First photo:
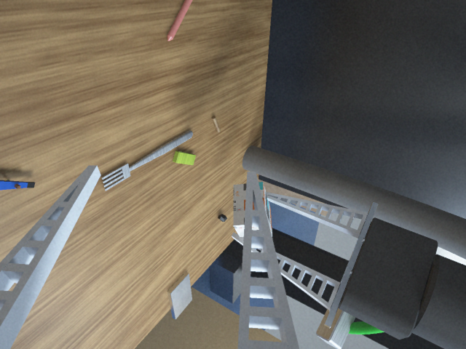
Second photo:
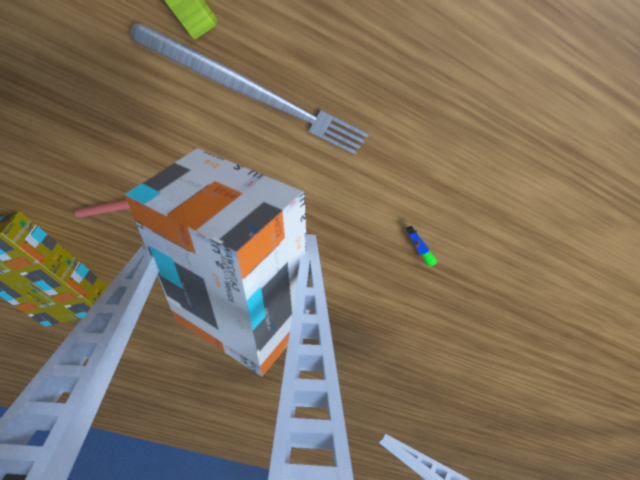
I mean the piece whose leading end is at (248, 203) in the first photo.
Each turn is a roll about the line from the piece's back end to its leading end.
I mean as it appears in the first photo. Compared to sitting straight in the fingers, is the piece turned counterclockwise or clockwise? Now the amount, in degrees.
Counterclockwise, 30°
